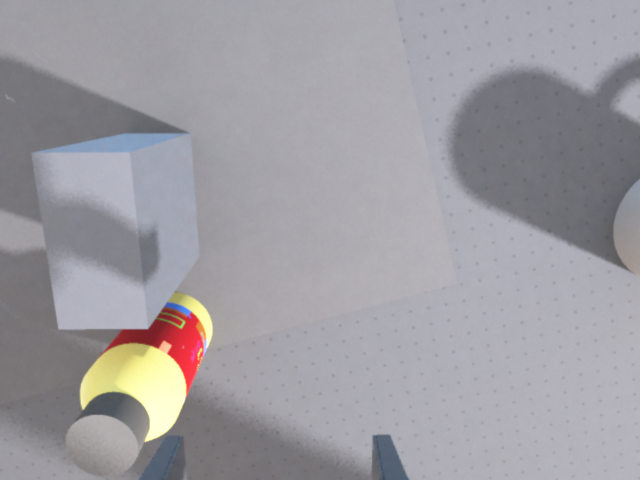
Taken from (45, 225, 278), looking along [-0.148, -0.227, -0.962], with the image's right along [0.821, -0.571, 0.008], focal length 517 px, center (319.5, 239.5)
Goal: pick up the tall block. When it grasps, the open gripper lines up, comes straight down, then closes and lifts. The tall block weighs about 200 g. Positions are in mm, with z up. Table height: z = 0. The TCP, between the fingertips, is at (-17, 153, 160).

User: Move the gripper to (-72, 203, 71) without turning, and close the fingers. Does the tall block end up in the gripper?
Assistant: Yes.
